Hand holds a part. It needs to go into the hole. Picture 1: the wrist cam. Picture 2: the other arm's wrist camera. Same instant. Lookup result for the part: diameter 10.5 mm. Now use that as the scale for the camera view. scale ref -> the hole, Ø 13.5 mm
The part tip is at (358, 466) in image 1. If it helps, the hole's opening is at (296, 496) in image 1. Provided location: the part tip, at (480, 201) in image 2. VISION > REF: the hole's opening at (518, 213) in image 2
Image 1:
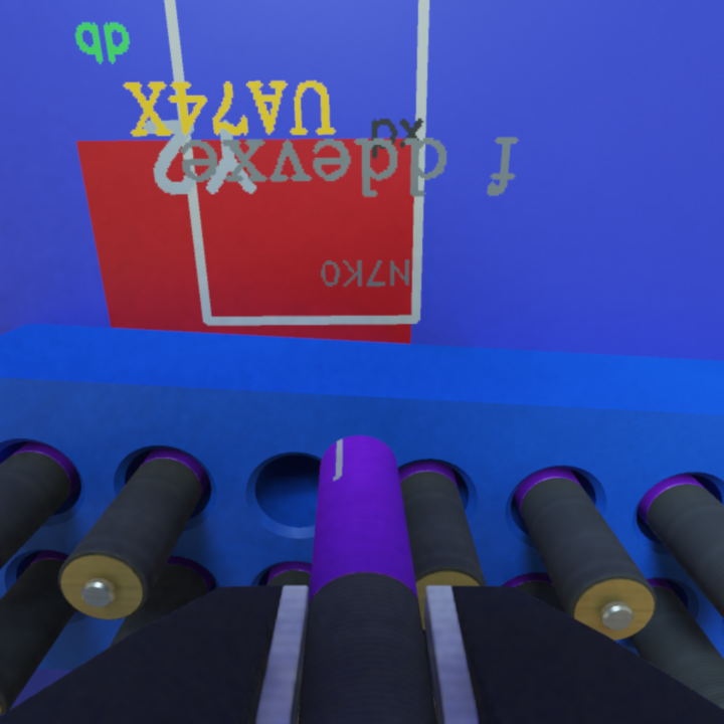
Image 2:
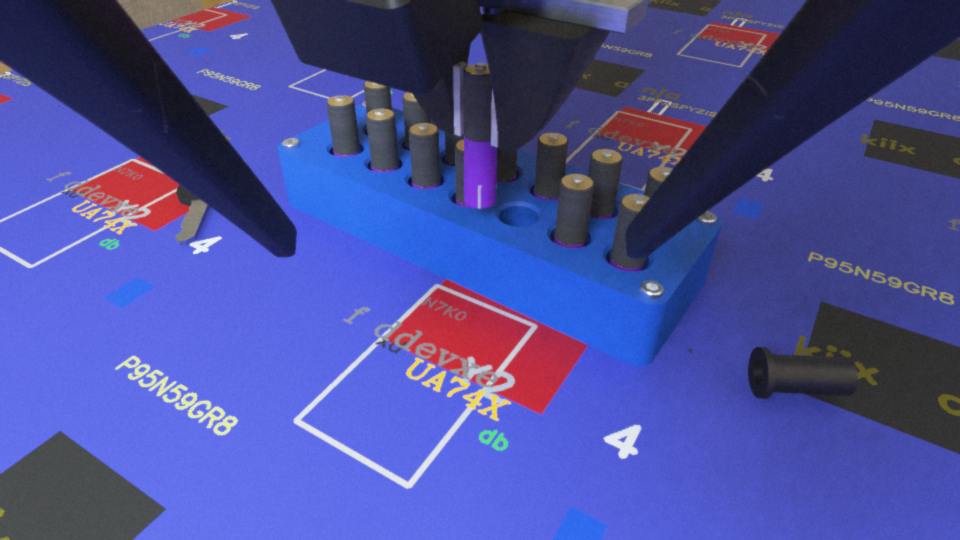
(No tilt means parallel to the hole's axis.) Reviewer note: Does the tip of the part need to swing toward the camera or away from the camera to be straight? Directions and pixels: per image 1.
The tip needs to swing 3° away from the camera.

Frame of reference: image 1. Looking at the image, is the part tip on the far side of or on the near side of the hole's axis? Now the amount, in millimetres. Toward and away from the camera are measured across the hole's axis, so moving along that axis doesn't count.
10.7 mm to the near side

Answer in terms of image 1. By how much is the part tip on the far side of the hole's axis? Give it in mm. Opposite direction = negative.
-10.7

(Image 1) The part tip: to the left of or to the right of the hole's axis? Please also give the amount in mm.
8.3 mm right

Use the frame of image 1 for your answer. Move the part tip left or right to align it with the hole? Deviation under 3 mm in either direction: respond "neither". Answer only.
Left
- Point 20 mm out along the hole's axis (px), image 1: (274, 598)
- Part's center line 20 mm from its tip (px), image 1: (362, 584)
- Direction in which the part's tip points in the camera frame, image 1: [-0.04, -0.39, 0.92]
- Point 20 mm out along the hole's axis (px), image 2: (521, 161)
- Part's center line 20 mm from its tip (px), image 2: (480, 145)
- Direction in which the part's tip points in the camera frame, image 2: [-0.01, 0.82, 0.57]
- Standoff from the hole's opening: 6.5 mm
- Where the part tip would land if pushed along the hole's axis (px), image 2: (479, 218)
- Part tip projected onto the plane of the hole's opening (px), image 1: (359, 443)
